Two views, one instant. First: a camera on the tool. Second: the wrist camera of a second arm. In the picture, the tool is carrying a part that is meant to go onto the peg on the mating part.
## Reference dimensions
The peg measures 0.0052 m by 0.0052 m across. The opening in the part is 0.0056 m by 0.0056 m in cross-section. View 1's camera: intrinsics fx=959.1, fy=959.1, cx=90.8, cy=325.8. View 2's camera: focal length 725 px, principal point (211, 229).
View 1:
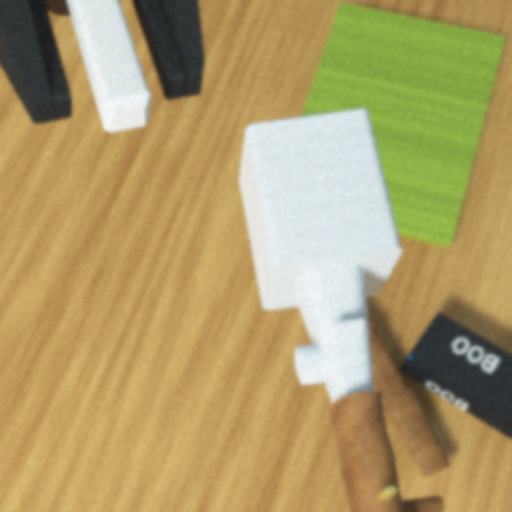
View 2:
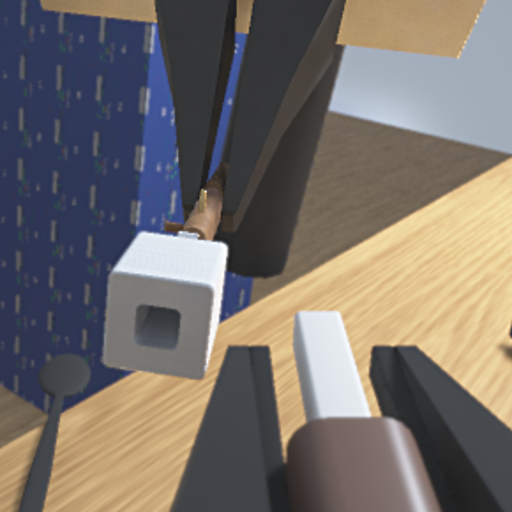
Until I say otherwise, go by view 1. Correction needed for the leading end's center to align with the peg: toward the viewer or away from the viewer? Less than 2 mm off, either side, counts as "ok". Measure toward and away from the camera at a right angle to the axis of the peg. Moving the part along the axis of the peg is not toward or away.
Toward
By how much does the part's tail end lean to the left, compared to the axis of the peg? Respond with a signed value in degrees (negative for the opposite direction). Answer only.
9
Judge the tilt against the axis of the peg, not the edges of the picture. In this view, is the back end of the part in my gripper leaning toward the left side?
Yes
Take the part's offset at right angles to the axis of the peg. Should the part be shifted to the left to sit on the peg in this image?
Yes
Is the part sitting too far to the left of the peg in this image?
No
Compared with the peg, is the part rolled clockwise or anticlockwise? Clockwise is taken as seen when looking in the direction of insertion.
Anticlockwise
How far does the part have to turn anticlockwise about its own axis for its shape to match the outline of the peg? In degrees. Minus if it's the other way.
-6
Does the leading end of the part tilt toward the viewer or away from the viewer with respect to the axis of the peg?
Toward
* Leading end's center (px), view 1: (300, 146)
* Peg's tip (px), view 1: (129, 117)
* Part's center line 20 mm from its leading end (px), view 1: (335, 311)
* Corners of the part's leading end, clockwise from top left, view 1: (245, 123), (369, 105), (349, 166), (238, 182)
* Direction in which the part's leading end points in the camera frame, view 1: [-0.11, -0.93, 0.34]
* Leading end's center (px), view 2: (157, 327)
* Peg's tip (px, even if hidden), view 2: (315, 327)
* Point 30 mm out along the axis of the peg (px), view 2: (289, 219)
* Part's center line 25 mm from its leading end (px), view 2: (186, 260)
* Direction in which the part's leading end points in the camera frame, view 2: [-0.11, 0.29, -0.95]
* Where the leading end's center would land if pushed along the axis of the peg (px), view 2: (153, 353)
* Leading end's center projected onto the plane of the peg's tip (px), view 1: (285, 109)
